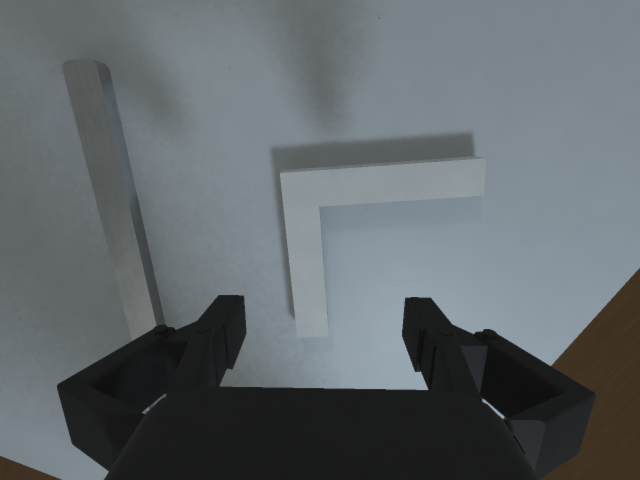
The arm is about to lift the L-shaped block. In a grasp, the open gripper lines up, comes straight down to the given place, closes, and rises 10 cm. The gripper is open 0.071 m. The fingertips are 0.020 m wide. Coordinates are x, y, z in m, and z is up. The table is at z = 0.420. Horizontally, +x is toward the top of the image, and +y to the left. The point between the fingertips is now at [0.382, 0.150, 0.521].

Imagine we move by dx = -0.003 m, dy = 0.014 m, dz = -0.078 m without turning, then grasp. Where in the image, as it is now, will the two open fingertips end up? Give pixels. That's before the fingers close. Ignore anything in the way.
[250, 258] and [356, 259]

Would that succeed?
No.

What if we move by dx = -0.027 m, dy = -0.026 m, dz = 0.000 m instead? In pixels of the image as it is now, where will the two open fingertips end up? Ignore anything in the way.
[303, 364] and [453, 367]

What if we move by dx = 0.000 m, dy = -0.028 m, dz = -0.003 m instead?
[308, 311] and [464, 313]

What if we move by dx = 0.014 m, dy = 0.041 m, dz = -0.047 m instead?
[190, 250] and [315, 251]

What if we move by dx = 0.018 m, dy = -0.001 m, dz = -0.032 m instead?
[257, 252] and [394, 253]

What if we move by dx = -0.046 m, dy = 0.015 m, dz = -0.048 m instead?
[243, 341] and [357, 343]

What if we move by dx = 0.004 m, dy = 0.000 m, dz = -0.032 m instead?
[258, 276] and [390, 278]

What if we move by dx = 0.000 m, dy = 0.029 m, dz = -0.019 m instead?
[197, 295] and [337, 297]

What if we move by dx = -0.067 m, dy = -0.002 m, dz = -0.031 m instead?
[268, 388] and [387, 390]
